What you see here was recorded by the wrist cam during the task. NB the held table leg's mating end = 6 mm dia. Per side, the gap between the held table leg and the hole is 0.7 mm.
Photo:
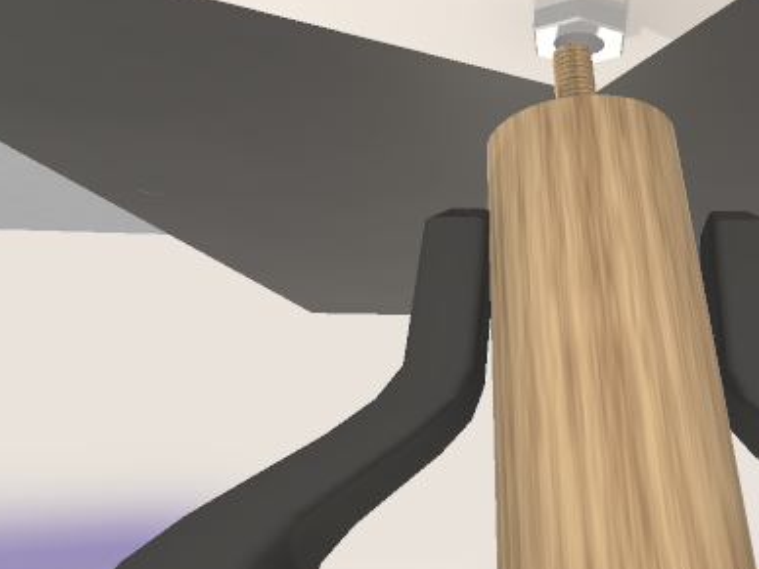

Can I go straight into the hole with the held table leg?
No. Swing the held table leg's tail end 6° left and 9° away from the camera, pivoting on its tip. Shift the held table leg 1.1 mm right and 1.9 mm towards the camera. Then guide it straight in.

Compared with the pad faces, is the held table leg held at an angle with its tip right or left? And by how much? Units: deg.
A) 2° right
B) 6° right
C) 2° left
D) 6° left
D
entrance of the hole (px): [579, 44]
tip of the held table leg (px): [571, 54]
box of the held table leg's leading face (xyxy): [552, 42, 590, 65]
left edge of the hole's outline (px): [553, 43]
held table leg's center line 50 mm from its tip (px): [611, 426]

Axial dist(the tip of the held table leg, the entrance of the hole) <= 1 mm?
yes
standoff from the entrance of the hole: 0.7 mm
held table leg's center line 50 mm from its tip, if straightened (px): [562, 434]
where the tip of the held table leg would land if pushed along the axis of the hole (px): [571, 50]
